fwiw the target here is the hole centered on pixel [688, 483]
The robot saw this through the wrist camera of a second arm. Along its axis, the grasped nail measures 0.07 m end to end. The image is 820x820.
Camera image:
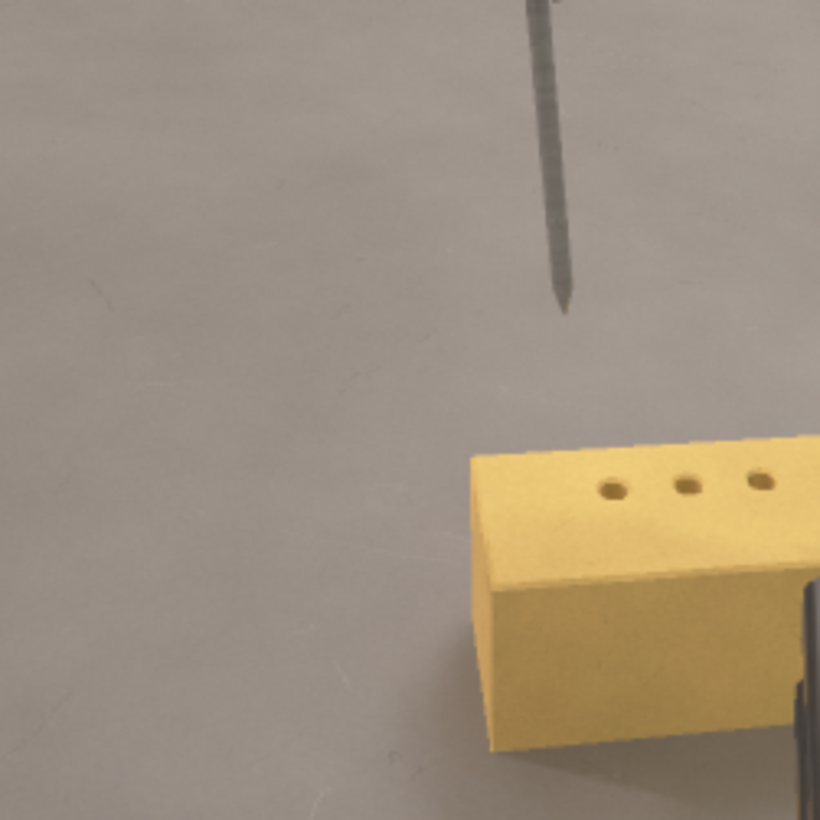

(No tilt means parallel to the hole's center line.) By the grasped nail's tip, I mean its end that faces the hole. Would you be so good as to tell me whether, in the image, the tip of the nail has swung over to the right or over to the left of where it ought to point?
It has swung 6° over to the right.

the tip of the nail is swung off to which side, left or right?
right

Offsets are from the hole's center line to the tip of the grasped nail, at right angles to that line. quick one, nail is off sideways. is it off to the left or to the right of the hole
to the left

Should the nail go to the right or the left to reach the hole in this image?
The right

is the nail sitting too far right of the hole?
no

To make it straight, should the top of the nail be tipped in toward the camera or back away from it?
It should be tipped 2 degrees in toward the camera.

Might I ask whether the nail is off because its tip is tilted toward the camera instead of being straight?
Yes

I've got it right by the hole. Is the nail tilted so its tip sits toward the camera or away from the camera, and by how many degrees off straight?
Tip toward the camera, 2°

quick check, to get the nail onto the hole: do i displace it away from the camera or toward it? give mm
away from the camera, 4.3 mm

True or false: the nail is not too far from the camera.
True
